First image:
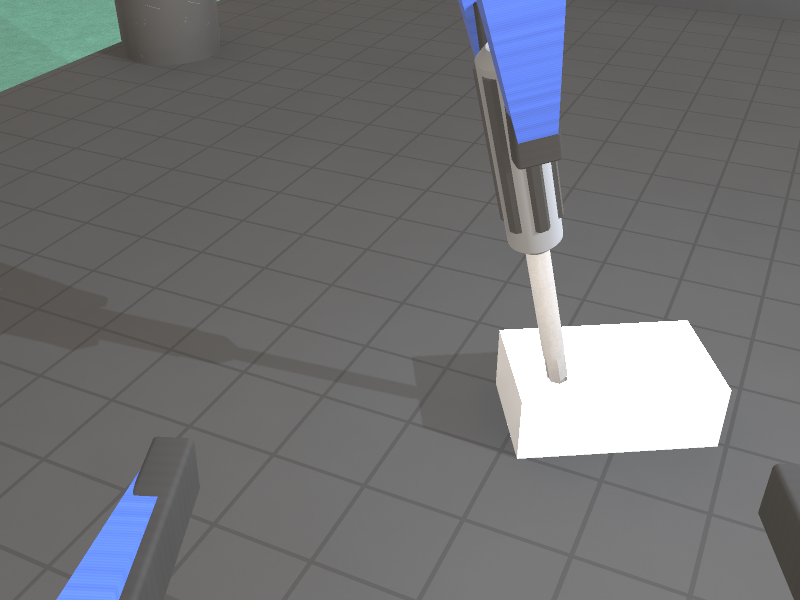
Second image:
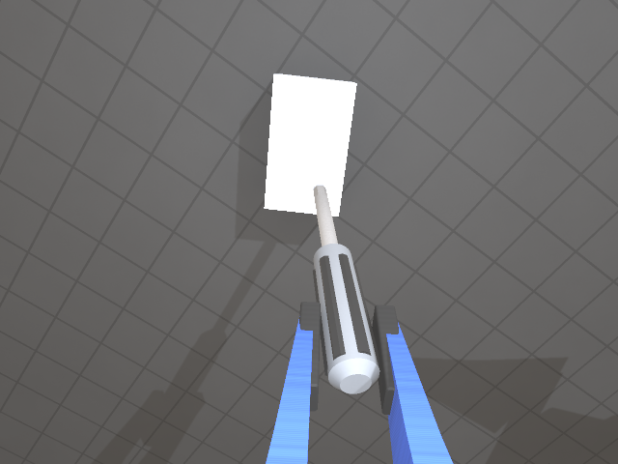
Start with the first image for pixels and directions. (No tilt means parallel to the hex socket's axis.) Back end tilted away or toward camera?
toward

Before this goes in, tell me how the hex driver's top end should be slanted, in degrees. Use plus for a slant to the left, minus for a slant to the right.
-10°
